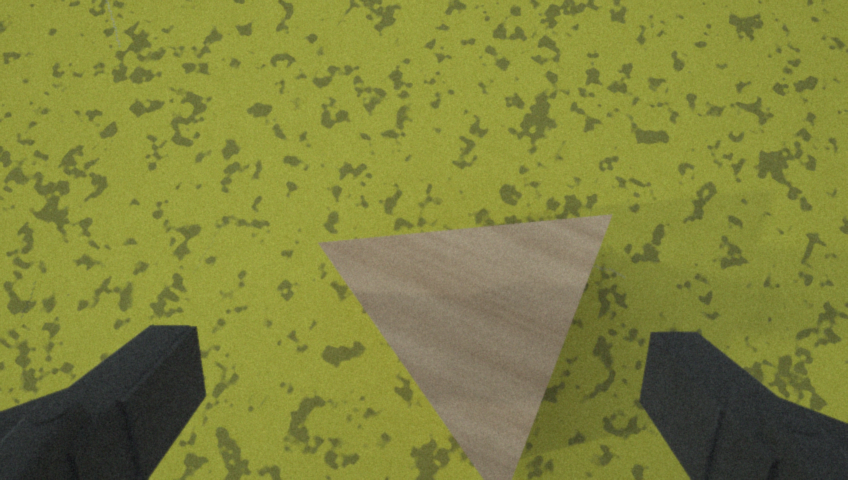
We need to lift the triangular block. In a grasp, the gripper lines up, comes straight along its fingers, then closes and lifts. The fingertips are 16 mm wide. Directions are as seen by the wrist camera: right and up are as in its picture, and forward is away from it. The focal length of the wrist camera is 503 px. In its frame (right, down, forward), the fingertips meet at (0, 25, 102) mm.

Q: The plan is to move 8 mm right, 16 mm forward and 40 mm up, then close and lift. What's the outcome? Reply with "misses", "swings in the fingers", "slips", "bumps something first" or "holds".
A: misses

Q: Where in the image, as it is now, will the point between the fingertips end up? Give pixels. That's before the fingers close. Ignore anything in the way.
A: (458, 176)

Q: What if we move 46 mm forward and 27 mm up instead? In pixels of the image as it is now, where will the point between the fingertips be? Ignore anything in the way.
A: (423, 232)

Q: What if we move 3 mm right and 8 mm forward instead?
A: (438, 355)

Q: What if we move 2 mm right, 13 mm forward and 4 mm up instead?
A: (431, 331)
